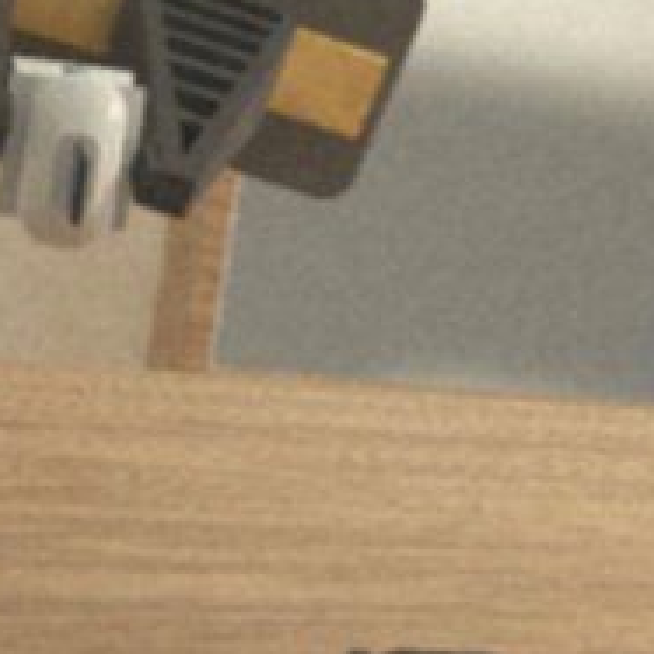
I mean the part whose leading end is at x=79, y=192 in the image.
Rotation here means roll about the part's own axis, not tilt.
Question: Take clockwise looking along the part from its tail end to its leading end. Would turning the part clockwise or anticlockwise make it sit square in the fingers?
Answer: anticlockwise

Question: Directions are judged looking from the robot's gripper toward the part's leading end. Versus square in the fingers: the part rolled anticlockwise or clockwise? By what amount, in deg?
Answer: clockwise, 10°

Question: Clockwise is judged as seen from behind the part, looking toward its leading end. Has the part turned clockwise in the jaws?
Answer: yes

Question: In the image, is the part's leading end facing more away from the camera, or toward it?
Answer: toward

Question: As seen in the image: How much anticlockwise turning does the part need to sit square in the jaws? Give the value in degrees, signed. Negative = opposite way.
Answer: -10
